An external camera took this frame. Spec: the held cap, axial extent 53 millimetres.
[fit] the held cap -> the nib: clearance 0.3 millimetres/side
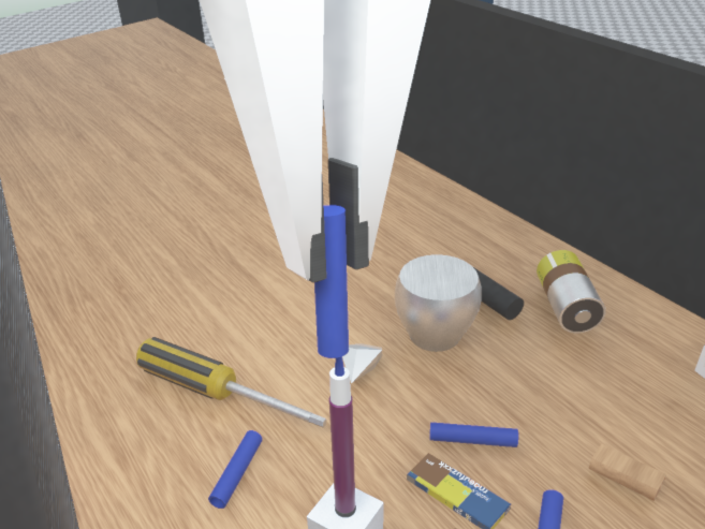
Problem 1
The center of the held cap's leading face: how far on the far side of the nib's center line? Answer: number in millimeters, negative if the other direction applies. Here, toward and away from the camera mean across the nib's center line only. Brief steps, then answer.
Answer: Lower end at (333, 351), nib at (338, 355)
Gap along the axis ≈ 5.9 mm
Pushed straight on, it lands at (333, 363)
Its miss has a component of 7.4 px nearer to the camera
Scale that way ≈ 1.81 px/mm
Offset = 7.4 / 1.81 = 4.1 mm
Final answer: -4.1
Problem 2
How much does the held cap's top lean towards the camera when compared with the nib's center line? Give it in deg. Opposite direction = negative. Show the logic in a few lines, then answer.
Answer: Lower end at (333, 351)
50 mm back along its center line: (328, 220)
If it were straight, that would be at (327, 235)
The difference has a component of 17.7 px further from the camera
At about 1.62 px/mm, that's 17.7 / 1.62 = 10.9 mm
Its top leans asin(10.9 / 50) = 13° that way, so its lower end points nearer to the camera
Final answer: -13
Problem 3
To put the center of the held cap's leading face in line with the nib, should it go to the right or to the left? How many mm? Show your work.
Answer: Lower end at (333, 351), nib at (338, 355)
Gap along the axis ≈ 5.9 mm
Pushed straight on, it lands at (333, 363)
Its miss has a component of 5.3 px to the left
Scale that way ≈ 2.69 px/mm
Offset = 5.3 / 2.69 = 2.0 mm
Final answer: Right, 2.0 mm
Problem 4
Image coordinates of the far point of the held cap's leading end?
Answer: (332, 343)
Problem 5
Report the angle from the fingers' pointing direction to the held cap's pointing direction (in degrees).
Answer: 0°
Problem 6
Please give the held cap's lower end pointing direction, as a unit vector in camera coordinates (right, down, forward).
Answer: [0.05, 0.90, 0.44]
